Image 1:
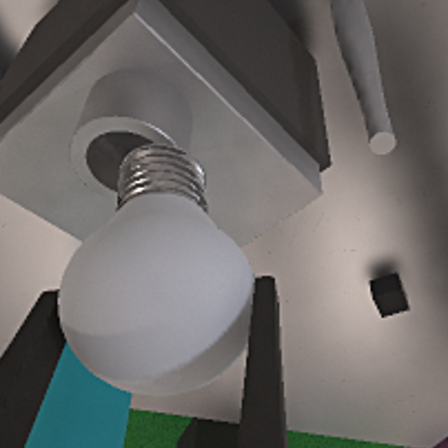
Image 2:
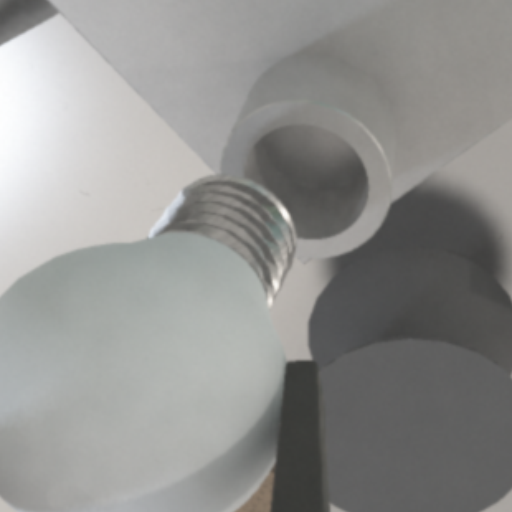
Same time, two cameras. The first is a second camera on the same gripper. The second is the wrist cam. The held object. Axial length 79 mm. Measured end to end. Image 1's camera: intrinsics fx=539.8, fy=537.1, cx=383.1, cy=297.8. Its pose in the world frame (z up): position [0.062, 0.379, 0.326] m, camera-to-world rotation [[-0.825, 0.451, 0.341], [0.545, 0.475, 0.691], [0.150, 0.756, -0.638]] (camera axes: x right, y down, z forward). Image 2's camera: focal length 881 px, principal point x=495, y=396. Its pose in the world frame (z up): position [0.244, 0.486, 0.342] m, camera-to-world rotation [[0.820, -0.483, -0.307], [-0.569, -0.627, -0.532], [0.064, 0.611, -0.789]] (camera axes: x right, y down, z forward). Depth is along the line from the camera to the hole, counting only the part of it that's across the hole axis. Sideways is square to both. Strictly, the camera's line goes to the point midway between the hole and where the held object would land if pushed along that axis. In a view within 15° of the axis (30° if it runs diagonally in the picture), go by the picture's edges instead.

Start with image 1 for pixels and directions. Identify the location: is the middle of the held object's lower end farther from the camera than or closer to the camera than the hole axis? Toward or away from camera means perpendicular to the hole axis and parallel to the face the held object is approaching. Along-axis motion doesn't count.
closer

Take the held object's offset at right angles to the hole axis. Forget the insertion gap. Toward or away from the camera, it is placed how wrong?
Too much toward the camera

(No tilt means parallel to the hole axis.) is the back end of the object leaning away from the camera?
no
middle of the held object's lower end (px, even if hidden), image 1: x=163, y=176
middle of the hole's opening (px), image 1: x=129, y=165
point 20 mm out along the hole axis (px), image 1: x=120, y=203
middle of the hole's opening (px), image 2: x=306, y=184
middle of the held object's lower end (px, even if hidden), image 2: x=236, y=229
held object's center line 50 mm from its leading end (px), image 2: x=148, y=375
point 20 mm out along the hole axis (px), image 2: x=296, y=227
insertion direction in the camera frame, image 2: [-0.06, -0.61, 0.79]
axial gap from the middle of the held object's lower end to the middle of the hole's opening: 12.7 mm
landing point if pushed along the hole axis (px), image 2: x=246, y=202
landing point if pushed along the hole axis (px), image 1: x=167, y=153

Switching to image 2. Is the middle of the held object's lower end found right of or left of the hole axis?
left

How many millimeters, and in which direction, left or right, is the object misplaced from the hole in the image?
10.8 mm, left

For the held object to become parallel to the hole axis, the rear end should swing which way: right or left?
right

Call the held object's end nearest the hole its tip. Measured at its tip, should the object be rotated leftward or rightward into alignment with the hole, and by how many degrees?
Leftward, 6°
